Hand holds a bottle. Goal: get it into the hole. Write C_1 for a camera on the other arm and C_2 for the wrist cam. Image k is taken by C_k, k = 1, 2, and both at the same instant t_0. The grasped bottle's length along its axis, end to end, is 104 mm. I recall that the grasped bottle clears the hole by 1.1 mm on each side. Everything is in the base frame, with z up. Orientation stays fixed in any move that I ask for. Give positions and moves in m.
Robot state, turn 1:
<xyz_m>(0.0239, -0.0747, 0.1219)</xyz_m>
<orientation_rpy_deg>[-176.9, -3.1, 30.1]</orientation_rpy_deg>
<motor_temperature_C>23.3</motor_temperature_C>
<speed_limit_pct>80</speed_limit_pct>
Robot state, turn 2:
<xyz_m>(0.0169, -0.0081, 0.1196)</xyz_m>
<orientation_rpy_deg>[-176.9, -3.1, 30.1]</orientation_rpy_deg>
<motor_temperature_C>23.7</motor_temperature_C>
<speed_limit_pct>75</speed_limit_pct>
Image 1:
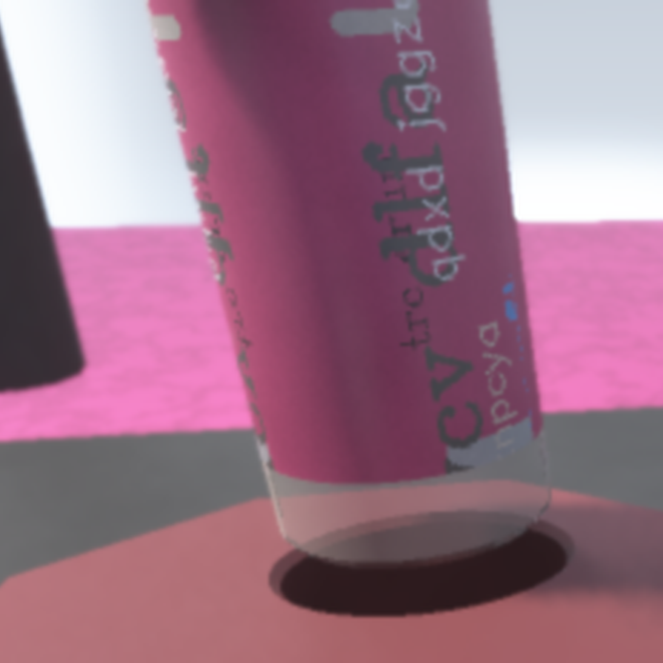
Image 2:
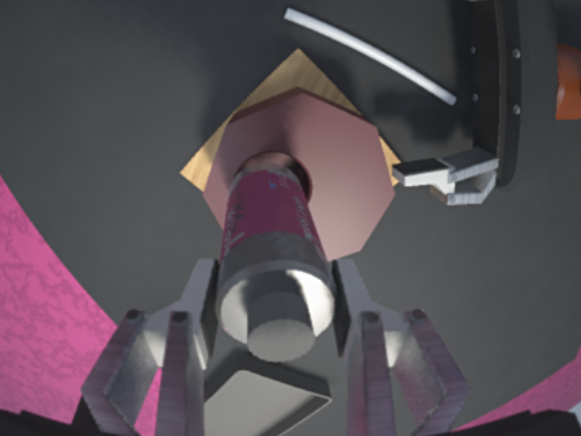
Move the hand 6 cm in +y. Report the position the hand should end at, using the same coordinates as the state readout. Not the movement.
(0.0169, 0.0519, 0.1196)

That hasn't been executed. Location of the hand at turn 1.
(0.0239, -0.0747, 0.1219)
